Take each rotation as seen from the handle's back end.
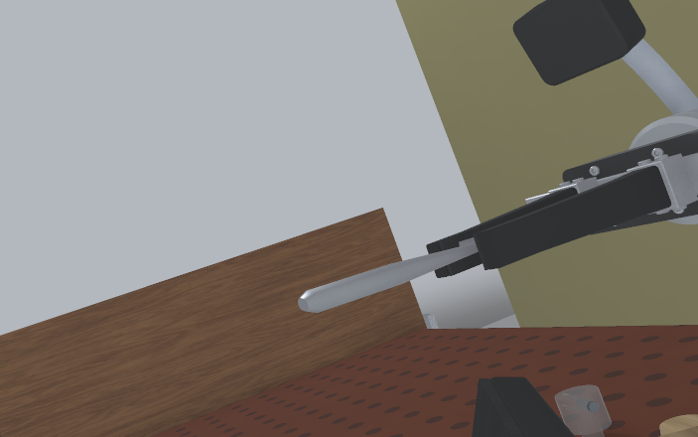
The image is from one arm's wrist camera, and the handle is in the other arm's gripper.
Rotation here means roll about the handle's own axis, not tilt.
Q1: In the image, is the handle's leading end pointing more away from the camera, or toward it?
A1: toward
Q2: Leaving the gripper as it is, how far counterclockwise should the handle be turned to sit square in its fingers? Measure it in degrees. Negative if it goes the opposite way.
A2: -17.4
